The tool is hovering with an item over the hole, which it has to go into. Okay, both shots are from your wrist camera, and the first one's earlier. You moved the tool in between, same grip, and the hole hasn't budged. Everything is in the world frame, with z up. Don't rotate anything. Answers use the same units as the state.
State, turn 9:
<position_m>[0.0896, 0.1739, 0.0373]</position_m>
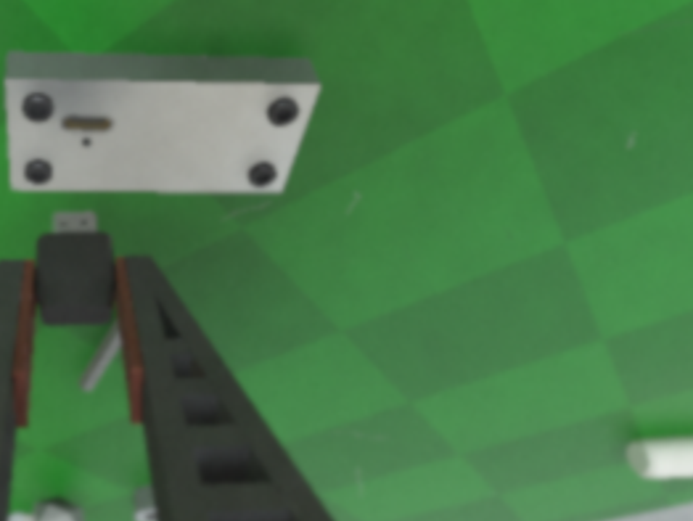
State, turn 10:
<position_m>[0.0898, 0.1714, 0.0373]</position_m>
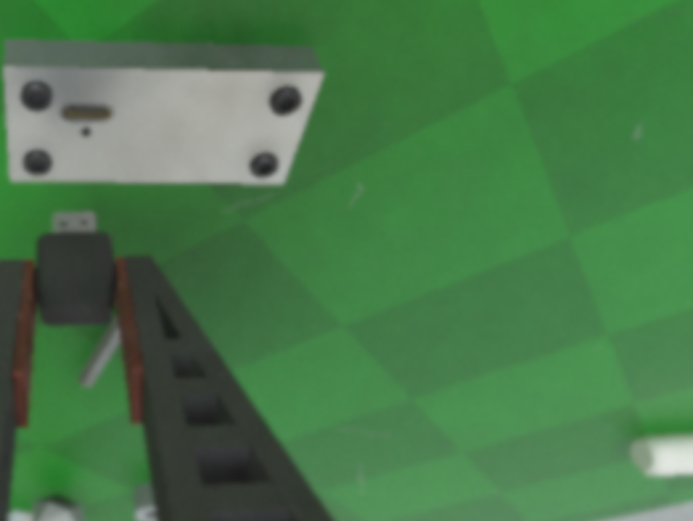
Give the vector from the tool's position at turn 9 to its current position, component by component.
[0.0002, -0.0025, 0.0000]
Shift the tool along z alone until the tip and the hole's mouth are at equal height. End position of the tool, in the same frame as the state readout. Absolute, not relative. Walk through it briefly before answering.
Now at [0.0898, 0.1714, 0.0373]
Move by [0.0000, 0.0000, -0.0137]
x: 0.0898 + 0.0000 = 0.0898
y: 0.1714 + 0.0000 = 0.1714
z: 0.0373 - 0.0137 = 0.0236
Answer: [0.0898, 0.1714, 0.0236]
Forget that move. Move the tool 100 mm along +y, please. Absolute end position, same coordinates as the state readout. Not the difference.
[0.0898, 0.2714, 0.0373]
